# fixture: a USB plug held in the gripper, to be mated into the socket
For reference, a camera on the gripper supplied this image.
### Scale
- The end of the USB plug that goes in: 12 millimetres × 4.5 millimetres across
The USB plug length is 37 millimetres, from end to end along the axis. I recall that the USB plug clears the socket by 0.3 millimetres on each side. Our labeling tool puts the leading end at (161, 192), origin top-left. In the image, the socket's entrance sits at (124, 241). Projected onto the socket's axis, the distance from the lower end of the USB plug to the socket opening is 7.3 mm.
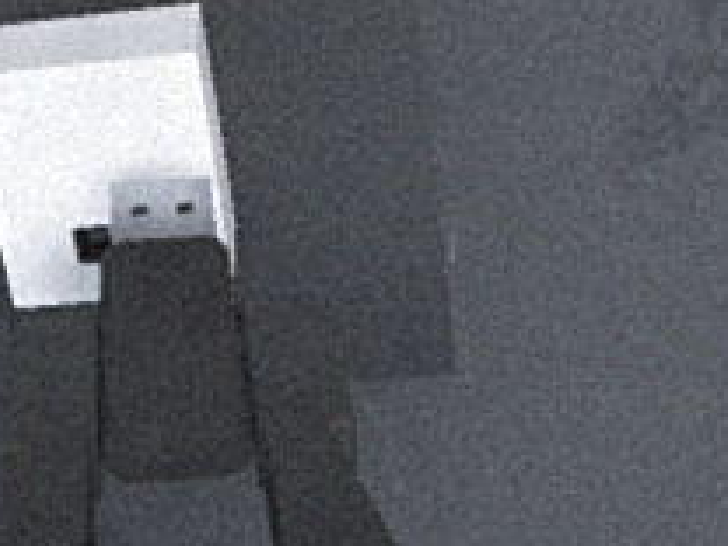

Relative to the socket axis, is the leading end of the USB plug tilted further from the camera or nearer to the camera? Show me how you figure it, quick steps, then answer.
If it were straight, the USB plug would be seen about 34° from end-on
It's seen about 39° from end-on
Its tail end leans 39 - 34 = 5° further from the camera, so its leading end points nearer to the camera
Answer: nearer
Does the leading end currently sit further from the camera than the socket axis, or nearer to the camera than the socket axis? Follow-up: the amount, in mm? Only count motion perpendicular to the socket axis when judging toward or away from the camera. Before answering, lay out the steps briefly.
Leading end at (161, 192), socket at (124, 241)
Gap along the axis ≈ 7.3 mm
Pushed straight in, it lands at (165, 159)
Its miss has a component of 87.8 px nearer to the camera
Scale that way ≈ 6.72 px/mm
Offset = 87.8 / 6.72 = 13.1 mm
Answer: 13.1 mm nearer
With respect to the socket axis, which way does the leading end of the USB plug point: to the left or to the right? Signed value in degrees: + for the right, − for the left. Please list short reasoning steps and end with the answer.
Leading end at (161, 192)
30 mm back along its center line: (174, 393)
If it were straight, that would be at (140, 373)
The difference has a component of 36.6 px to the right
At about 10.3 px/mm, that's 36.6 / 10.3 = 3.6 mm
Its tail end leans asin(3.6 / 30) = 7° that way, so its leading end points to the left
Answer: -7
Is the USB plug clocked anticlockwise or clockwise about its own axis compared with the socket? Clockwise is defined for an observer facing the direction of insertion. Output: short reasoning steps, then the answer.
Across its leading end, its midline runs from (112, 196) to (211, 189)
Matched to the socket, that would run from (112, 200) to (210, 185)
So it's rolled about 6° clockwise
Answer: clockwise
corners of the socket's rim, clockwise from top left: (73, 229), (169, 220), (175, 254), (80, 262)
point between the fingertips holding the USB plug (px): (170, 331)
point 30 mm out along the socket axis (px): (97, 417)
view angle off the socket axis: 37°
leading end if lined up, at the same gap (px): (118, 278)
